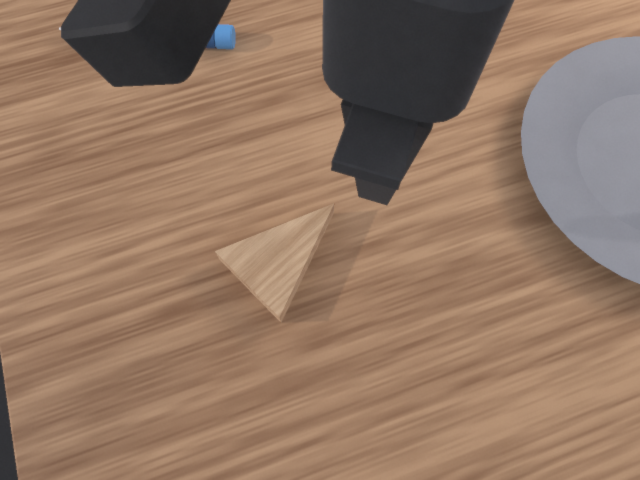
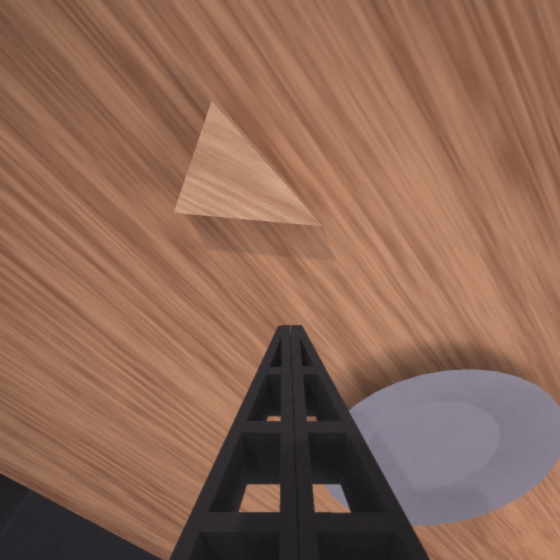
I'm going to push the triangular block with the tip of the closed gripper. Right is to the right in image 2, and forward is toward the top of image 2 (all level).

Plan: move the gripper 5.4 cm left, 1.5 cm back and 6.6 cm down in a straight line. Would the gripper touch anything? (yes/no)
no
